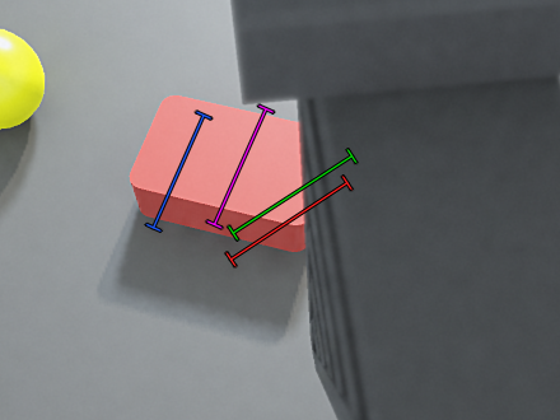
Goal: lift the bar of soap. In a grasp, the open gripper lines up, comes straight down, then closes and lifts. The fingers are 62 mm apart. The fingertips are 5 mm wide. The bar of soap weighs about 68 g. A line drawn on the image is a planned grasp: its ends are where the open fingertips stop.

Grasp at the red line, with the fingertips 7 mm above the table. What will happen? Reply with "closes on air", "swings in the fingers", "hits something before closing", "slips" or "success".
slips
